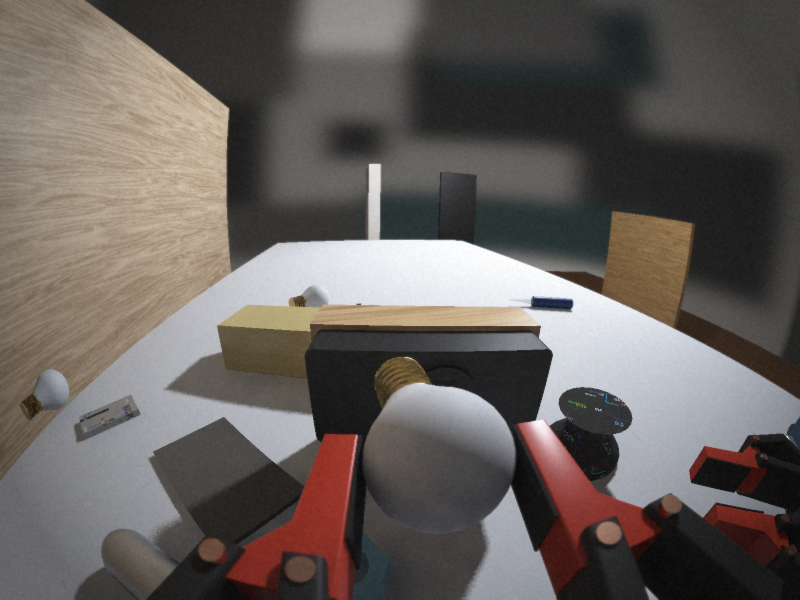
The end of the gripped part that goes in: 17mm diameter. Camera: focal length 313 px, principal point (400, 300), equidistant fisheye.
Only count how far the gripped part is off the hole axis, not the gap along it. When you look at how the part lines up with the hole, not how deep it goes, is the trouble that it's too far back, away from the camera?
No

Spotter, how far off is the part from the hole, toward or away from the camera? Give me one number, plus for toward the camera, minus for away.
+22.1 mm

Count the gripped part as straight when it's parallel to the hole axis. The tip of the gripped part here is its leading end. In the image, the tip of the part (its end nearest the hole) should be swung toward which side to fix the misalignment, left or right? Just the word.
right

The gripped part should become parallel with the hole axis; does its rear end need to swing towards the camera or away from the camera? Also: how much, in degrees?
3° towards

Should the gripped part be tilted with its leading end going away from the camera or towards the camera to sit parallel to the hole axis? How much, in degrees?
3° away
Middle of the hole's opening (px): (443, 395)
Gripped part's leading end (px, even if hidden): (398, 378)
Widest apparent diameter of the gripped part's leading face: 47 px
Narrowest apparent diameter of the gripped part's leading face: 38 px
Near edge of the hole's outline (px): (441, 378)
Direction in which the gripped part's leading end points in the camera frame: [-0.25, -0.30, 0.92]
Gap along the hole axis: 16.9 mm
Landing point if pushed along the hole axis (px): (398, 354)
